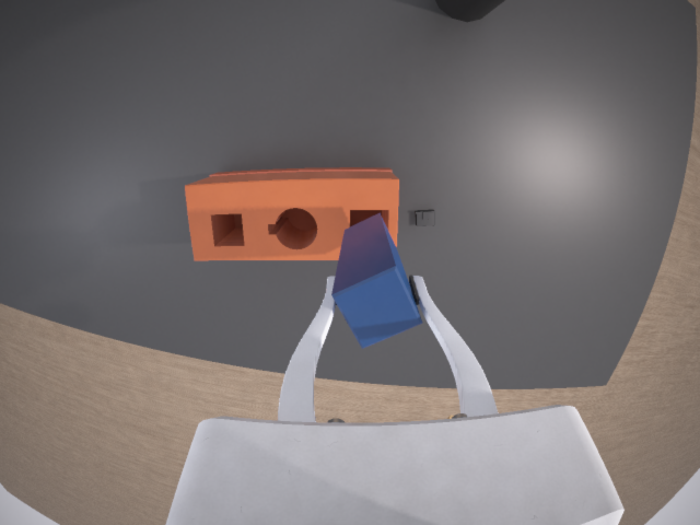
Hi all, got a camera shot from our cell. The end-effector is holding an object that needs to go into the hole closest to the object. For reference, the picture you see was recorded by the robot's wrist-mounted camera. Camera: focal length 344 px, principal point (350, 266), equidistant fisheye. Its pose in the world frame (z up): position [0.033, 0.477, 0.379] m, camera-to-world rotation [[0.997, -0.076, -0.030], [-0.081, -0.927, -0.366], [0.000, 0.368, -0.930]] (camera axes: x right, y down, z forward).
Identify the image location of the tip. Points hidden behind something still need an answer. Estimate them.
(370, 238)
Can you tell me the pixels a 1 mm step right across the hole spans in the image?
1.1
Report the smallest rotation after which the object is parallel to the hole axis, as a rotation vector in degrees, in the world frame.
[3, 1, 0]
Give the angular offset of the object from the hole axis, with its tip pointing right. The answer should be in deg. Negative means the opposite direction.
1
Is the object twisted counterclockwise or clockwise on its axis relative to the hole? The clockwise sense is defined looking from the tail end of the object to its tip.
Counterclockwise
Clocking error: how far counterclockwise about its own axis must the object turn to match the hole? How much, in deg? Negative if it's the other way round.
-27
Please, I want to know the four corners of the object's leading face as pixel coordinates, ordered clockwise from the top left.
(346, 230), (378, 214), (394, 245), (362, 260)
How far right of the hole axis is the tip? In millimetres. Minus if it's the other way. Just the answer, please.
0
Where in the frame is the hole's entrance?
(368, 228)
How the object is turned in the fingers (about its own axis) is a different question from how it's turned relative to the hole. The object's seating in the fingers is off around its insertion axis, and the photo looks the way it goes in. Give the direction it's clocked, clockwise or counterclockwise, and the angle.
counterclockwise, 27°
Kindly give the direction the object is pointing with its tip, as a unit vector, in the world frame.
[0.02, -0.05, -1.00]
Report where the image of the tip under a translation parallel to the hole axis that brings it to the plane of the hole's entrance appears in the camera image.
(368, 229)
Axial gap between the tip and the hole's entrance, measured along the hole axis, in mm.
Can't tell exactly from this far: probably 6 to 37 mm. A closer look would settle it.
